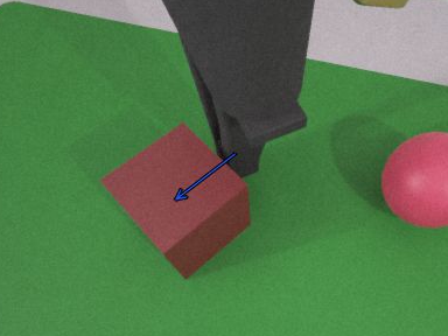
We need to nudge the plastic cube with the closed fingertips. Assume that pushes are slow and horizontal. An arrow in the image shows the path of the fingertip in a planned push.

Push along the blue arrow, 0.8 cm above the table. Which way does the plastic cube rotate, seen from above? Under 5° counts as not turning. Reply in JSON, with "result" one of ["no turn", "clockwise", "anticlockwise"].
{"result": "anticlockwise"}
